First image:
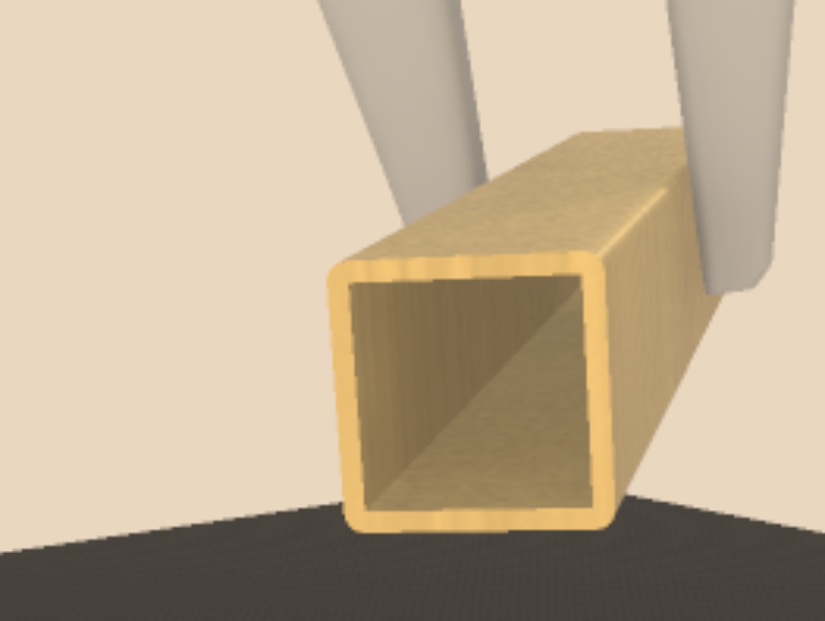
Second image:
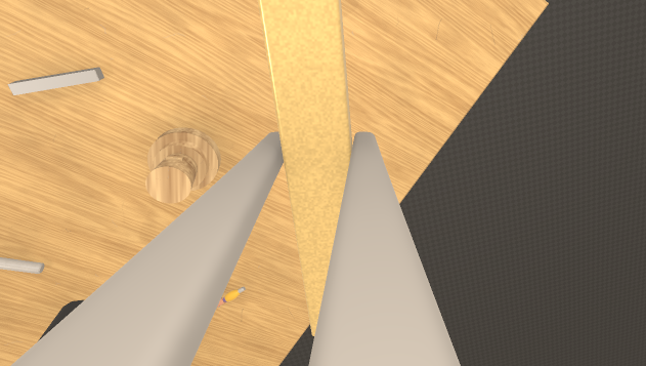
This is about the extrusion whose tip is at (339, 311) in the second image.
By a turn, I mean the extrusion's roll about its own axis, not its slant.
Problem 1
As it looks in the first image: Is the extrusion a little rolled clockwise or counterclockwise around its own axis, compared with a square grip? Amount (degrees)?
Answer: clockwise, 6°
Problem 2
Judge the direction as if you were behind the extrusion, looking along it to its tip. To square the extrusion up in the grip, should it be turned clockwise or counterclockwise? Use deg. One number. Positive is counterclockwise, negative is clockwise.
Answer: -6
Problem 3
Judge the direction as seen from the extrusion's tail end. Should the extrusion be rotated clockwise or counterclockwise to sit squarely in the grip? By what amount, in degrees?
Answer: clockwise, 6°
